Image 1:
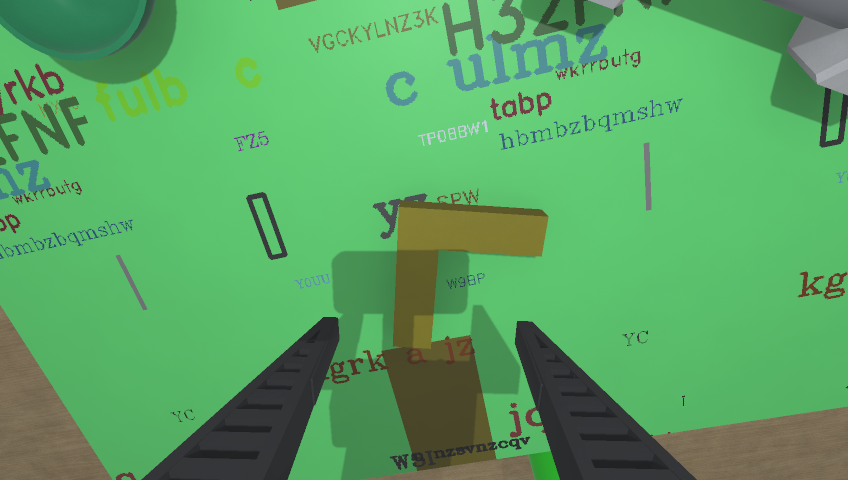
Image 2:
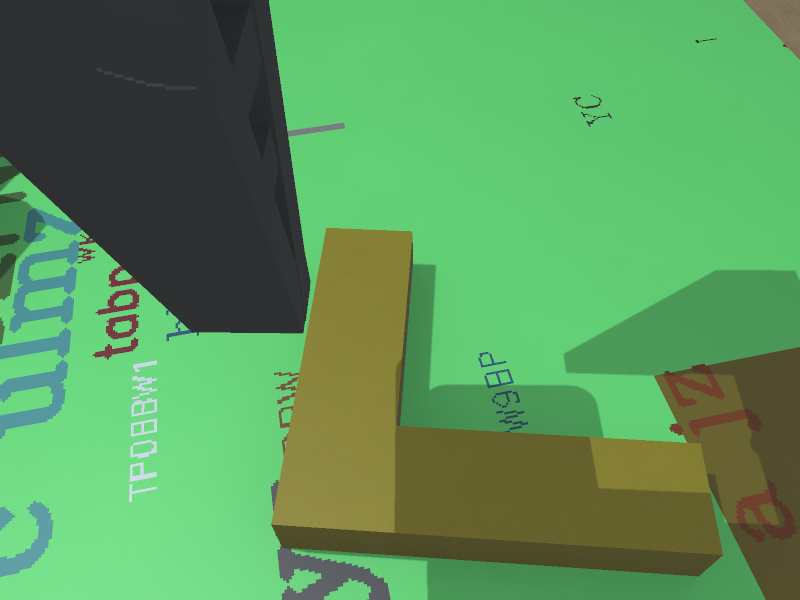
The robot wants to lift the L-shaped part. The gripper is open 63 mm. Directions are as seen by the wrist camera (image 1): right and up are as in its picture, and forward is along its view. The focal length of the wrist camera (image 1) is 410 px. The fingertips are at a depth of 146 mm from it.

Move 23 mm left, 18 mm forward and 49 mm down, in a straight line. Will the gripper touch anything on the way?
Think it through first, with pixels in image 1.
Path of the gripper's tip: (427, 330) to (369, 442)
Height above the table: 116 mm to 116 mm
Nothing is in the way.
Answer: No
